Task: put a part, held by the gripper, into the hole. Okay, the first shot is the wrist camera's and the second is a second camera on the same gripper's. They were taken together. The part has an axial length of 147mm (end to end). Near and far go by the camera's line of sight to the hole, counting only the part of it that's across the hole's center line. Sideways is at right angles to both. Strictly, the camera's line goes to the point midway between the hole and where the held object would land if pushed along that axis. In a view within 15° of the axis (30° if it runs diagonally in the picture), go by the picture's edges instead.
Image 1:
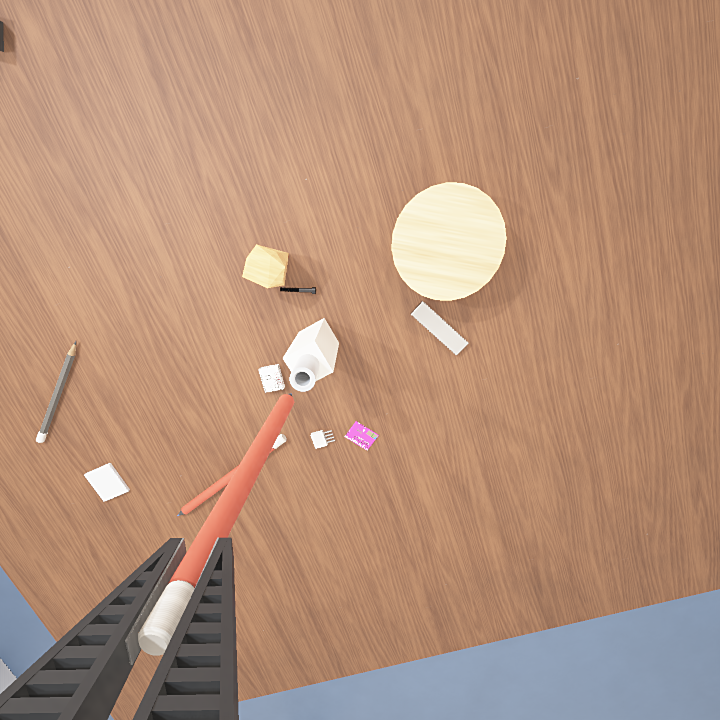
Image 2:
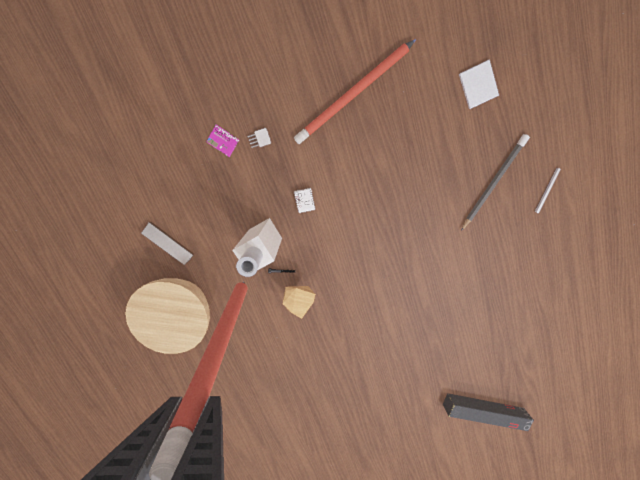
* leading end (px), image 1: (290, 393)
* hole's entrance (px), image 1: (302, 379)
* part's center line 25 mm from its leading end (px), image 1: (280, 412)
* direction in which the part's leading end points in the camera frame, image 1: [0.06, -0.30, 0.95]
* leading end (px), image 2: (243, 282)
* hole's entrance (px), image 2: (247, 266)
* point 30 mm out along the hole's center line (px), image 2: (238, 281)
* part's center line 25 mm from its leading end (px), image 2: (237, 296)
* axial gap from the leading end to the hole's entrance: 27.8 mm
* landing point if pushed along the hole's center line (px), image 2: (250, 268)
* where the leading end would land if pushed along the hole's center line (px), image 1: (298, 377)
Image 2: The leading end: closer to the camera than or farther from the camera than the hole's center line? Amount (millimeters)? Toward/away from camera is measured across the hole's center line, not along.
0.1 mm farther
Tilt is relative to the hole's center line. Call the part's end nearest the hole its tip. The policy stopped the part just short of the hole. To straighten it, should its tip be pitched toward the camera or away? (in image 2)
Its tip should be pitched toward the camera.
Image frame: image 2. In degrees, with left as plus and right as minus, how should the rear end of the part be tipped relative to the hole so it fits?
+2°
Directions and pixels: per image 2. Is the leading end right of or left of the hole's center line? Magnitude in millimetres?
3.2 mm right
